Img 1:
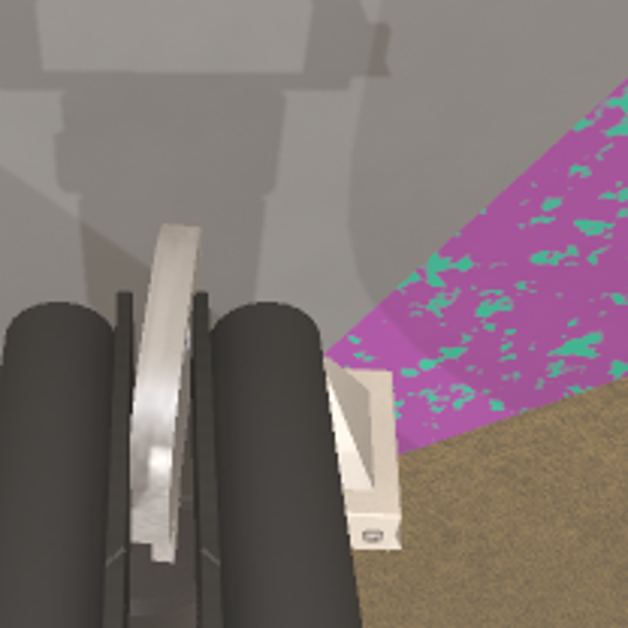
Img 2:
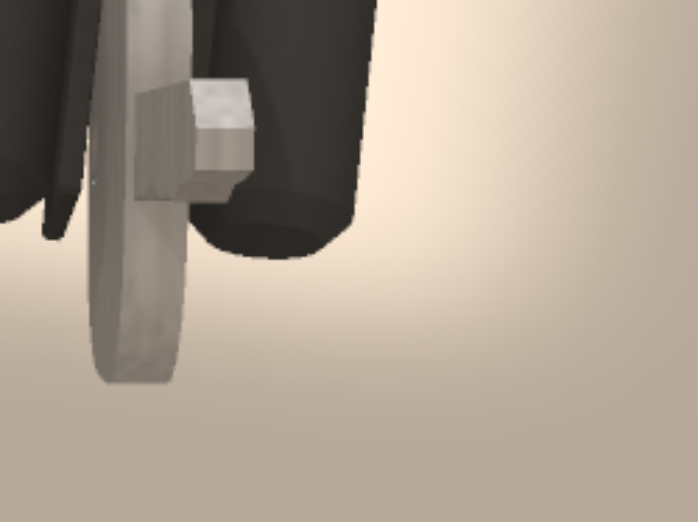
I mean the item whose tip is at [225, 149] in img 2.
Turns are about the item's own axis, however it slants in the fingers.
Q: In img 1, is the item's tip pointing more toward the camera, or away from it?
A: Away

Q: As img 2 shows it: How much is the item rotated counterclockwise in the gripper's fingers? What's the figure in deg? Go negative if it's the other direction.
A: +6.9
